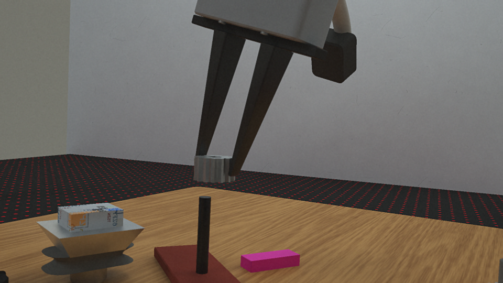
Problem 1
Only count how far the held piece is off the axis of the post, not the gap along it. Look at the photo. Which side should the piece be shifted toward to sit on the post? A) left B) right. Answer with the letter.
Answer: A

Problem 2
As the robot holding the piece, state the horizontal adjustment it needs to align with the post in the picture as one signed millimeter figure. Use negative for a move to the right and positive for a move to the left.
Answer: +5.5 mm

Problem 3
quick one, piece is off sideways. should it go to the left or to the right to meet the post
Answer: to the left
